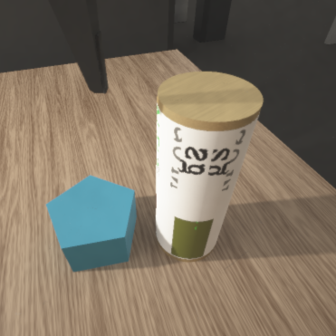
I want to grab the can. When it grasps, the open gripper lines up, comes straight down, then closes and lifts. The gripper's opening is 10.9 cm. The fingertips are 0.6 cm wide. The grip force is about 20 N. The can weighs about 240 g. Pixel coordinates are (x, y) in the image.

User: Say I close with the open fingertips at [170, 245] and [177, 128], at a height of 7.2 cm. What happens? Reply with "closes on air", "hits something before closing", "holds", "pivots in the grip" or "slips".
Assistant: holds
